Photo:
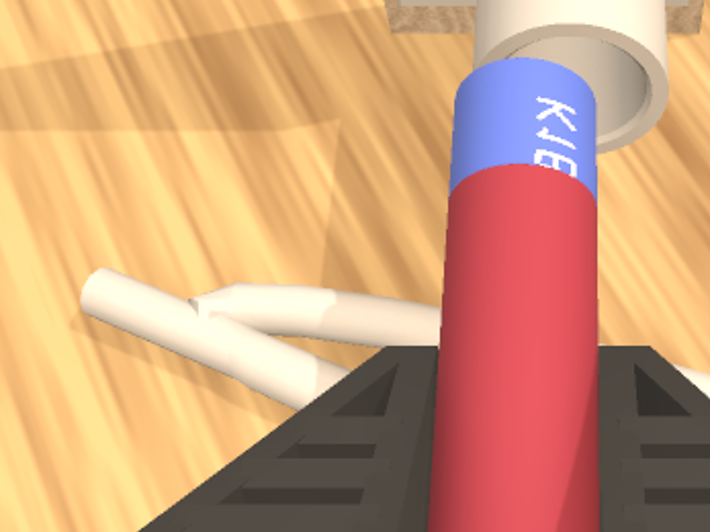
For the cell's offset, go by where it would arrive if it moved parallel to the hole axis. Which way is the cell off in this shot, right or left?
It's off to the left.
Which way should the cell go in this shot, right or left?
It should go right.
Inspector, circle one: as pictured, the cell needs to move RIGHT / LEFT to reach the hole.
Right
